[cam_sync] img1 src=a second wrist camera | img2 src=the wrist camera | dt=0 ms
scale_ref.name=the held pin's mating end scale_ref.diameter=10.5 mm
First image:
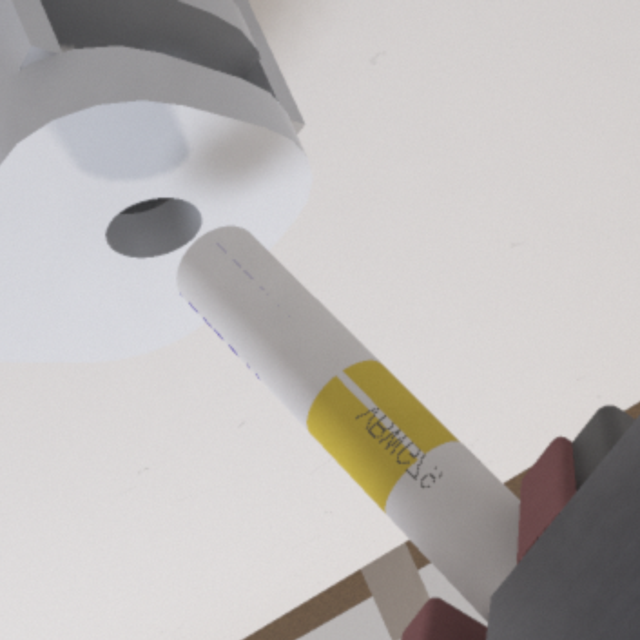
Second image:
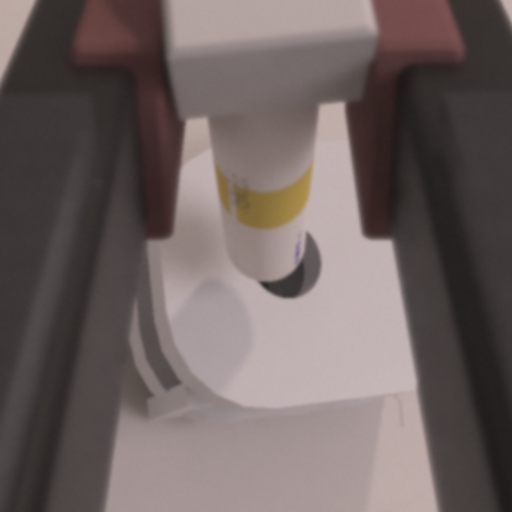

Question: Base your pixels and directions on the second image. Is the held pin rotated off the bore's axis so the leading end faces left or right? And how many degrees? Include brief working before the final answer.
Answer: Leading end at [265, 241]
50 mm back along its center line: [262, 79]
If it were straight, that would be at [462, 101]
The difference has a component of 184.6 px left
At about 10.37 px/mm, that's 184.6 / 10.37 = 17.8 mm
Its rear end leans asin(17.8 / 50) = 21° that way, so its leading end points right
So: 21 deg right

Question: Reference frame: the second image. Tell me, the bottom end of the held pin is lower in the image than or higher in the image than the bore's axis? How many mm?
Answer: 0.6 mm lower

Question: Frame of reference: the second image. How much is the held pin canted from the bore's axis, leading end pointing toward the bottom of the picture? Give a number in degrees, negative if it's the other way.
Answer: 1
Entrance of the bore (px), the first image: [155, 229]
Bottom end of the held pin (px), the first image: [218, 267]
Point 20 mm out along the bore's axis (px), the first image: [219, 378]
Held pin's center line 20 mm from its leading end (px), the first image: [330, 382]
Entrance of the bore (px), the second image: [285, 258]
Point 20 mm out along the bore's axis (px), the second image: [344, 221]
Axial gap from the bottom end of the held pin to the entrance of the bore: 10.0 mm
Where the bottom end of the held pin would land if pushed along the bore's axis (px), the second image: [240, 259]
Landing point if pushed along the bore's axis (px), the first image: [185, 191]

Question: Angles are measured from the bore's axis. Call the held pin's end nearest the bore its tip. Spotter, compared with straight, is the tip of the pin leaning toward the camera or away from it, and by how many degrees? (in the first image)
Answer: Away from the camera, 13°

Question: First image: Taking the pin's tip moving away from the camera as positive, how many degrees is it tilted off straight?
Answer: 13°
